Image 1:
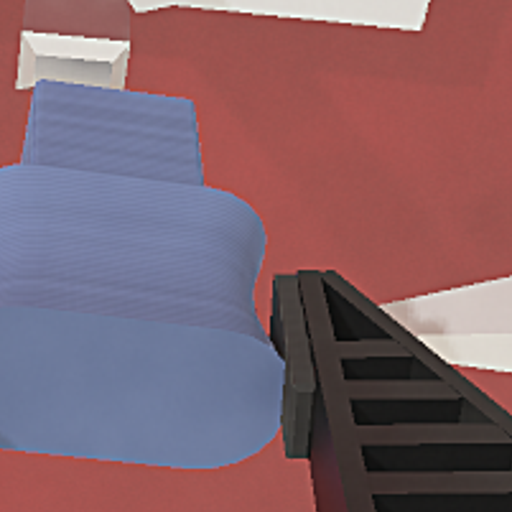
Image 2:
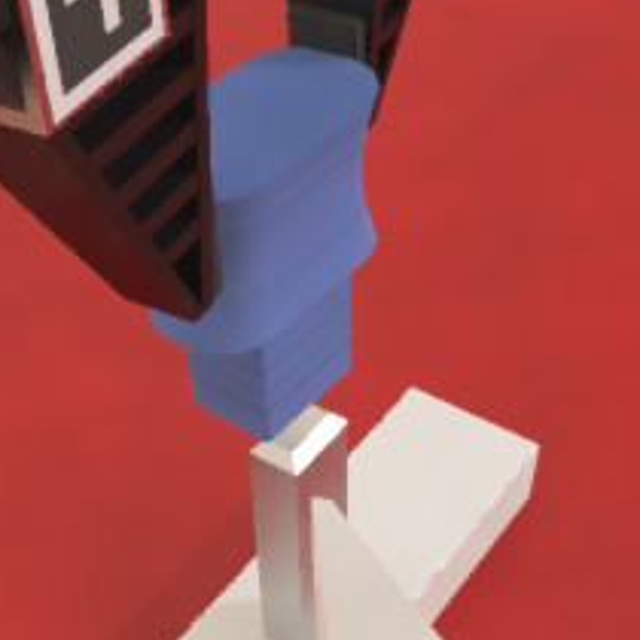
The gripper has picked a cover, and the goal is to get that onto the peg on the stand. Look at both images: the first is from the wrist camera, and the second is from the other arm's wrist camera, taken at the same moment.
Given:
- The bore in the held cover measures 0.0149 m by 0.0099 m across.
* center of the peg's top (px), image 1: [72, 74]
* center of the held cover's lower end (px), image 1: [106, 136]
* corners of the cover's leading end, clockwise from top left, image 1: [35, 76], [196, 98], [172, 193], [18, 173]
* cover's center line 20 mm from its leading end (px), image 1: [108, 241]
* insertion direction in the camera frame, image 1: [-0.02, -0.52, 0.86]
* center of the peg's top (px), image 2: [298, 426]
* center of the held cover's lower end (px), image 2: [272, 384]
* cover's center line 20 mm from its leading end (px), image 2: [265, 273]
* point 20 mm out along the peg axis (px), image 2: [295, 326]
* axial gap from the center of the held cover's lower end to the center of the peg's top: 11.9 mm
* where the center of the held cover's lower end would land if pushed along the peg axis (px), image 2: [276, 441]
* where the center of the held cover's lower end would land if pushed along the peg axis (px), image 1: [105, 84]
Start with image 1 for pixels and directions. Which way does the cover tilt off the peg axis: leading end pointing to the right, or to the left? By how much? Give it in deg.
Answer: 0.7° left
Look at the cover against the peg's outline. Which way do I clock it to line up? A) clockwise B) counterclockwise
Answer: B
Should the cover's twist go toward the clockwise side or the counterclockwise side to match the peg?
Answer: counterclockwise
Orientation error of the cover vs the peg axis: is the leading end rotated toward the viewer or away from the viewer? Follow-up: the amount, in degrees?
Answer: 0.4° toward
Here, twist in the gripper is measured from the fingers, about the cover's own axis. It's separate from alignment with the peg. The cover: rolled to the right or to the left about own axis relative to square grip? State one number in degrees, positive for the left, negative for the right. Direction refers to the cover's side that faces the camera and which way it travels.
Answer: -10.3
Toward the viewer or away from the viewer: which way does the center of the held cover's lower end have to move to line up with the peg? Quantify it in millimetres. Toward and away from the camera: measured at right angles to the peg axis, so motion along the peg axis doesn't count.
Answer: 1.5 mm toward
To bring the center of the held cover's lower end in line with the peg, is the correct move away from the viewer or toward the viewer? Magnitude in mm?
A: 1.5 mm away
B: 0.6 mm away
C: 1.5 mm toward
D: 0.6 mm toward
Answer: C
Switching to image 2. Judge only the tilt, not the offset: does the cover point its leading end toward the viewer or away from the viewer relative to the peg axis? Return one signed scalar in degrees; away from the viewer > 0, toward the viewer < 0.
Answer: +0.4
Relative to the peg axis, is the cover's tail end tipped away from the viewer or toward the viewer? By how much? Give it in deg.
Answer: 0.4° toward
